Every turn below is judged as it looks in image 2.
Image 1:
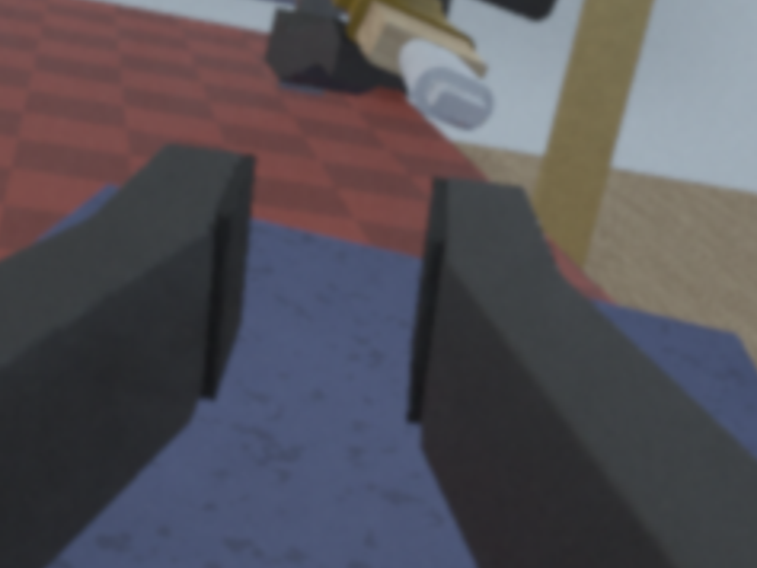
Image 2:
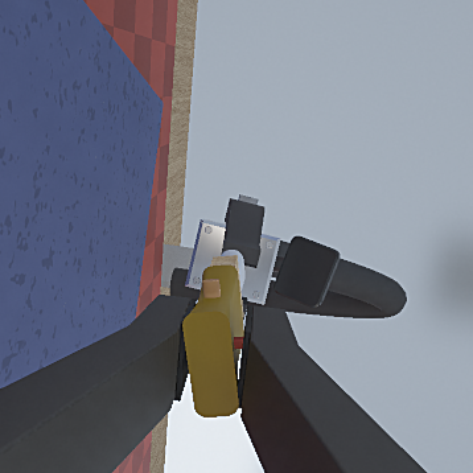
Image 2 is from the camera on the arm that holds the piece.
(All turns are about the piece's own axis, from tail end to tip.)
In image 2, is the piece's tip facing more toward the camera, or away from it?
Away
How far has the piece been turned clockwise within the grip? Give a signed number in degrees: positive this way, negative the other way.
-12
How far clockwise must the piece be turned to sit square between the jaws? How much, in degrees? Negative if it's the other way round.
+12
